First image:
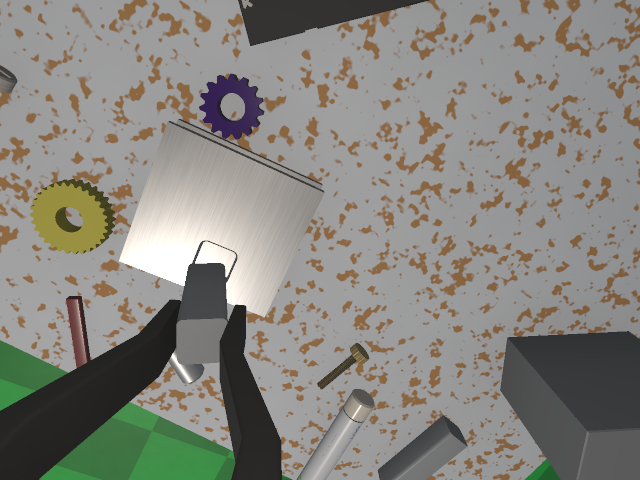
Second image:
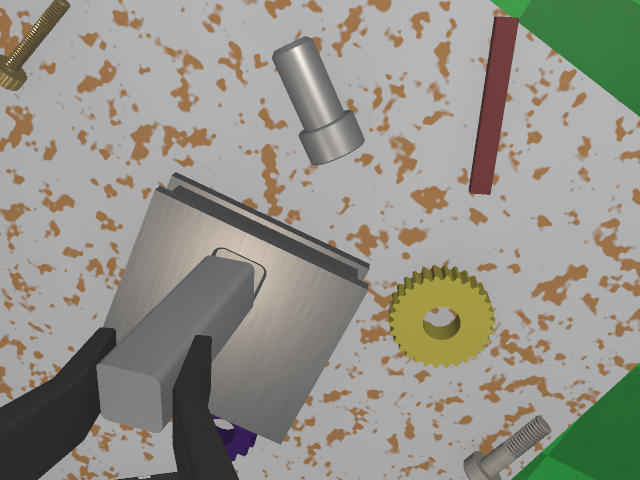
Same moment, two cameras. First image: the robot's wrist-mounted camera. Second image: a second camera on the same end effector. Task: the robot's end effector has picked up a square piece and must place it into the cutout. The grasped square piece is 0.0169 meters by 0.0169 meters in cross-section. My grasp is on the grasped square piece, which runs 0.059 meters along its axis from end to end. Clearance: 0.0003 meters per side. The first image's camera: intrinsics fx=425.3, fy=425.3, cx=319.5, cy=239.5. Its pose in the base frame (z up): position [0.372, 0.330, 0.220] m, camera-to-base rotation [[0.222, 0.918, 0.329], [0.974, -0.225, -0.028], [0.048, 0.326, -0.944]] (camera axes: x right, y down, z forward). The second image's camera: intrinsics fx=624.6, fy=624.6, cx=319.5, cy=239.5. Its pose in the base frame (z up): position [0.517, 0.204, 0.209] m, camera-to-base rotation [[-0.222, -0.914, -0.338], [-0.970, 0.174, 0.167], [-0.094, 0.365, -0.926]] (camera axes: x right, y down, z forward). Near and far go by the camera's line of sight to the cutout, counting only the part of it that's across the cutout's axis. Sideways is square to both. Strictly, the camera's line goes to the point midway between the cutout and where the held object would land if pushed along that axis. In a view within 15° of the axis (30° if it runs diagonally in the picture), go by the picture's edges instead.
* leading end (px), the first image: (206, 280)
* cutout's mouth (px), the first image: (214, 262)
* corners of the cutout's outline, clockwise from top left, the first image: (203, 240), (237, 254), (224, 284), (190, 271)
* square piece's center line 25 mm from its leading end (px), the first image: (205, 301)
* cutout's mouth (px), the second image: (232, 280)
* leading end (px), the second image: (229, 282)
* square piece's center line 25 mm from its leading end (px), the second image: (194, 323)
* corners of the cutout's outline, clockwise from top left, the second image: (217, 247), (266, 269), (246, 311), (199, 289)
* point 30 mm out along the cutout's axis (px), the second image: (209, 323)
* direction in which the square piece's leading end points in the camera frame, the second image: [0.27, -0.40, 0.87]
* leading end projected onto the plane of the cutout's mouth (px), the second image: (236, 268)
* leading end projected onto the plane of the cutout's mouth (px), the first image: (211, 271)

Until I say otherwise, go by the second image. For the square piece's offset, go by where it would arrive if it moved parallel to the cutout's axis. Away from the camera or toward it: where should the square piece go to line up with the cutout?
Away from it

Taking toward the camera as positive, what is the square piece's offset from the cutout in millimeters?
4.7 mm

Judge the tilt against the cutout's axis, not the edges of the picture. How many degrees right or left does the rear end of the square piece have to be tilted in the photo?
8° right.

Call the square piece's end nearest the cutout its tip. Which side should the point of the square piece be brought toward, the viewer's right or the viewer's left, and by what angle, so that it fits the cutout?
The viewer's left, 8°

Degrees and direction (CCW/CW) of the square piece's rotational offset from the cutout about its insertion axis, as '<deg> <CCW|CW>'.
21 CCW

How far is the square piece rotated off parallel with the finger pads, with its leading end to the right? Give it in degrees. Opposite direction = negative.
14

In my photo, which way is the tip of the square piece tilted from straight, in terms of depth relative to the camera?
Toward the camera

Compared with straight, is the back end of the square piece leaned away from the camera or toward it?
Away from the camera
